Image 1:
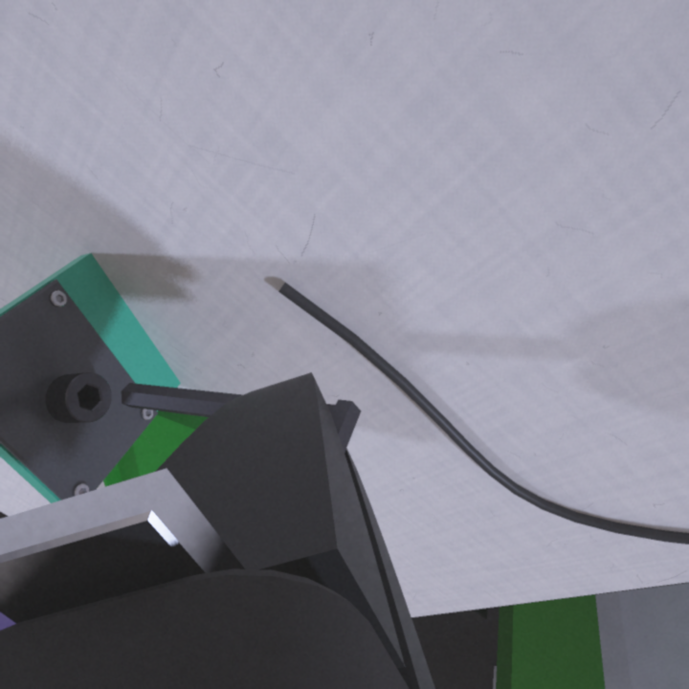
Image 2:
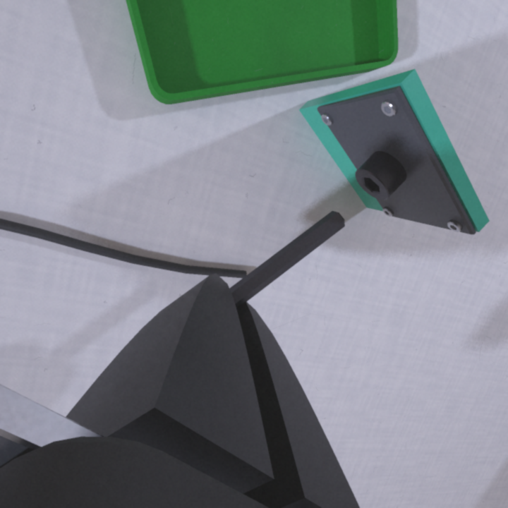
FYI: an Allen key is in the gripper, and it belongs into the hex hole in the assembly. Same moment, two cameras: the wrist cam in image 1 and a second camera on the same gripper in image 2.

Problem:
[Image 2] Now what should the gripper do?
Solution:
Tilt the Allen key's back end 8° right and 6° farther from the camera, pivoting on its leading end. Then guide it straight in.
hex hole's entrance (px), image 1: [90, 397]
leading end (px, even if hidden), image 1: [128, 394]
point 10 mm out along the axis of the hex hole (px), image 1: [109, 396]
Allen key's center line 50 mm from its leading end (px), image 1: [256, 409]
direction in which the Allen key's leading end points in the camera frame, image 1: [-0.94, -0.06, 0.34]
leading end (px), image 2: [339, 217]
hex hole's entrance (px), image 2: [371, 185]
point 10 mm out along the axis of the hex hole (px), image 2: [355, 201]
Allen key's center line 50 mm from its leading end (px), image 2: [246, 288]
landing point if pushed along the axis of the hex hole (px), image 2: [370, 185]
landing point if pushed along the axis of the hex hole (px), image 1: [90, 397]
